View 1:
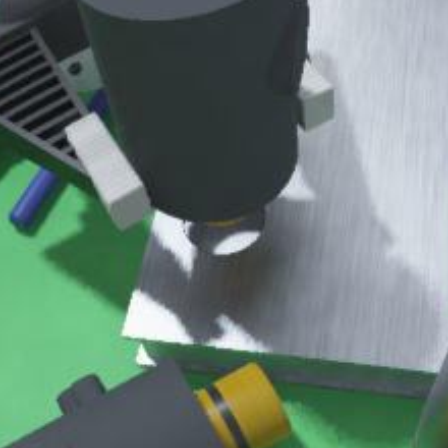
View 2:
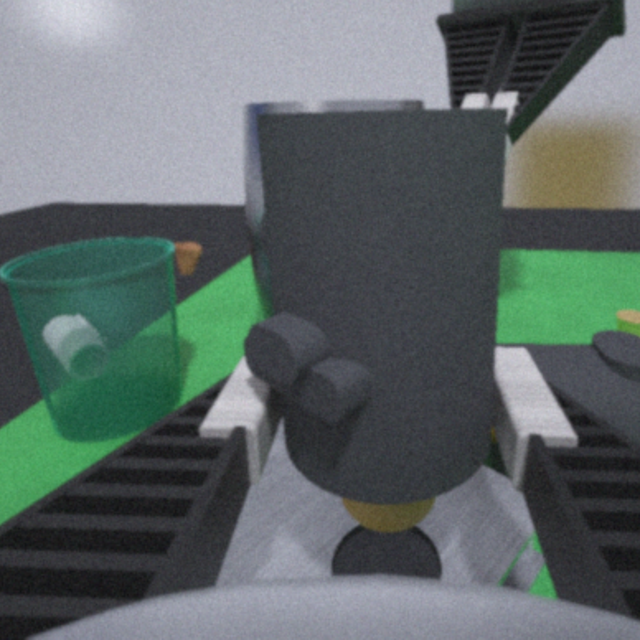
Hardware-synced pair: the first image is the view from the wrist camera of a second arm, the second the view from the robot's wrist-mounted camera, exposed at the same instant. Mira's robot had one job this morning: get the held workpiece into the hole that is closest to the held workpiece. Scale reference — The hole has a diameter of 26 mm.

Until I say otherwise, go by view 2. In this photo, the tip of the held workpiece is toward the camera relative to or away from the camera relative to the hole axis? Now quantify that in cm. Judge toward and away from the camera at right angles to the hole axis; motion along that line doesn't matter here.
away, 0.39 cm
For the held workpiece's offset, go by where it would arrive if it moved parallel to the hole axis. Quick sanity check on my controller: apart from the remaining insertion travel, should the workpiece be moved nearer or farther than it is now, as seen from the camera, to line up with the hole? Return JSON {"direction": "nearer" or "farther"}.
{"direction": "nearer"}
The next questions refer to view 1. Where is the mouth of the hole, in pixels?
(223, 218)
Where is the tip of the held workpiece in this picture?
(221, 196)
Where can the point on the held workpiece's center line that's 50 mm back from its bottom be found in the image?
(199, 76)
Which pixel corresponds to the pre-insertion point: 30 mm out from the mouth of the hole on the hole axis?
(212, 159)
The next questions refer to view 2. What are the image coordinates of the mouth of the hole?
(386, 563)
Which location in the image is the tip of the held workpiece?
(388, 493)
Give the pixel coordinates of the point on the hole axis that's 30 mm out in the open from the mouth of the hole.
(384, 459)
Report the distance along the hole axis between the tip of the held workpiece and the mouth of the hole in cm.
1.70 cm
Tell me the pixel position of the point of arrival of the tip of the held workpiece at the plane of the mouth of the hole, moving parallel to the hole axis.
(389, 549)
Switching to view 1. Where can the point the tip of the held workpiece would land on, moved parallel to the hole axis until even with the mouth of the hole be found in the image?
(227, 228)
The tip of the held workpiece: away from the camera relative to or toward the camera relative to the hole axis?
toward
